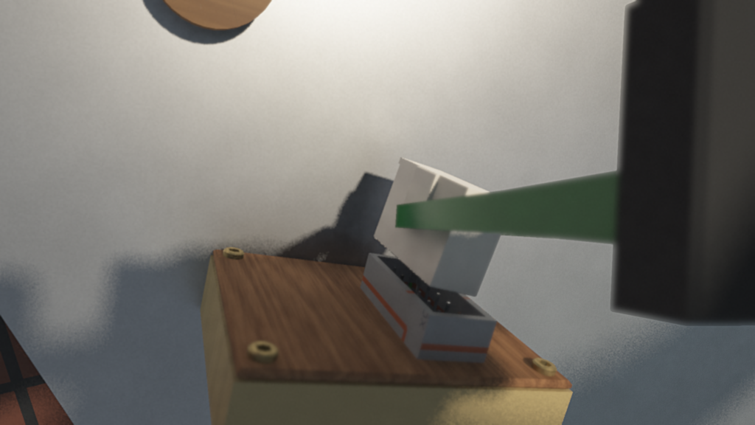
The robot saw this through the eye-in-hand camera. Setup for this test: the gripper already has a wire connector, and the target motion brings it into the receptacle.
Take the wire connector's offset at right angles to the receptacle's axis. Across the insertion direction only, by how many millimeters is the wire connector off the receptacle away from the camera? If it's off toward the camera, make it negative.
+4.7 mm
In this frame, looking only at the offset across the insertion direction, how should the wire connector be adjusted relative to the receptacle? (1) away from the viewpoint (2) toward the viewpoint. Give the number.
2
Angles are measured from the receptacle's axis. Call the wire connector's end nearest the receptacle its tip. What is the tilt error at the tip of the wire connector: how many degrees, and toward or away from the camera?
3° toward the camera
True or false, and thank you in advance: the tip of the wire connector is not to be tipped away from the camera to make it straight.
False
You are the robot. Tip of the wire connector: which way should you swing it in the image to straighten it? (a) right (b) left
a
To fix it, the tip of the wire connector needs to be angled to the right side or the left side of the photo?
It needs to be angled to the right side.
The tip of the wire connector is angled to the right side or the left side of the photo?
It is angled to the left side.
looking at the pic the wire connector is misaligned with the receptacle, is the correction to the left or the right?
to the right
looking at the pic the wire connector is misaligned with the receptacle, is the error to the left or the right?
to the left
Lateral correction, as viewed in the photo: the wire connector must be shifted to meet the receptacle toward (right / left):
Right
